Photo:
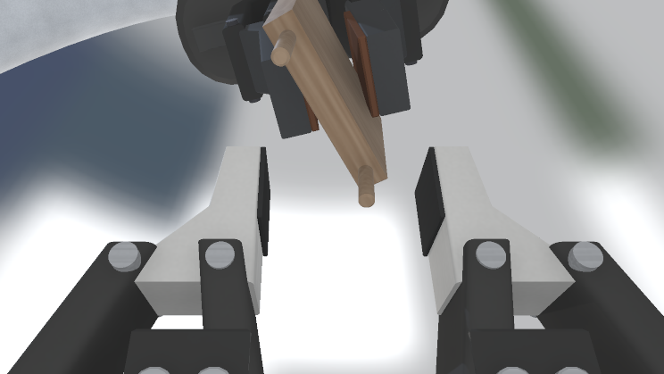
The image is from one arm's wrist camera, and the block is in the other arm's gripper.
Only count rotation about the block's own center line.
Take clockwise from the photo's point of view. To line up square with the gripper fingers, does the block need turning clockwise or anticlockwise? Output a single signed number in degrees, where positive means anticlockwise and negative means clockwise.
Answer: -17.0
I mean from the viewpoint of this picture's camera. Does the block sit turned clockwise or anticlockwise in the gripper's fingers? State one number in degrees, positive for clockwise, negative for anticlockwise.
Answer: -17.0
